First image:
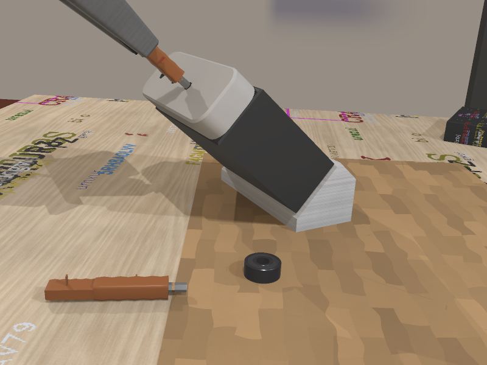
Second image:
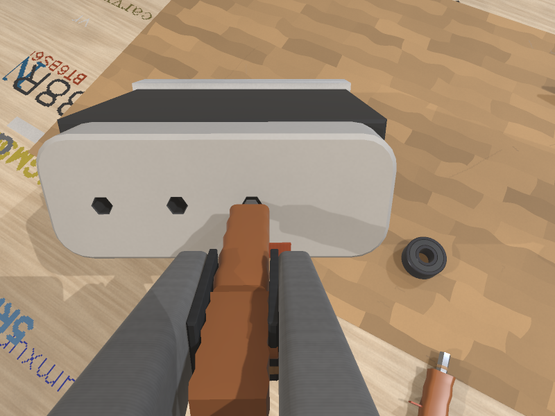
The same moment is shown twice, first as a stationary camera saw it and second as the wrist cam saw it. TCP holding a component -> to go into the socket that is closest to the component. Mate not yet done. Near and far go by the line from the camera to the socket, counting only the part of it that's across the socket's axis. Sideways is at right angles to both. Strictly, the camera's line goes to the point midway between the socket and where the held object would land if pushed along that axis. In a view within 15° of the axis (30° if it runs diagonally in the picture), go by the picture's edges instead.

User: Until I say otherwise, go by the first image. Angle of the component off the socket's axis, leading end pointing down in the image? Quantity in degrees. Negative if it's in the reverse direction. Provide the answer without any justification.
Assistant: 0
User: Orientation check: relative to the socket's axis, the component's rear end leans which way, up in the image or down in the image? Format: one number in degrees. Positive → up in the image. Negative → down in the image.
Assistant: 0
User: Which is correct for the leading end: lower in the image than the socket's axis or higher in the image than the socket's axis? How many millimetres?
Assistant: 0.1 mm lower
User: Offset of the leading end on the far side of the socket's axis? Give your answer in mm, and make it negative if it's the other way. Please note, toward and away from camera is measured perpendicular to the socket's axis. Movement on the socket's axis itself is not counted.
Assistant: 0.2
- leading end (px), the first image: (187,85)
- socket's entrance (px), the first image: (188,85)
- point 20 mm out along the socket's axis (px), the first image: (161,61)
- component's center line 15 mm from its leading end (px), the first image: (168,67)
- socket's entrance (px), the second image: (252,205)
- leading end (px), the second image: (251,206)
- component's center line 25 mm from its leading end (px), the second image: (245,256)
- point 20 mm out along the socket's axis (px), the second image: (247,243)
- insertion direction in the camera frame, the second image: [-0.01, -0.41, 0.91]
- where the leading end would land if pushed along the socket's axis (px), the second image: (251,205)
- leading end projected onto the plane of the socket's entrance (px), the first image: (187,86)
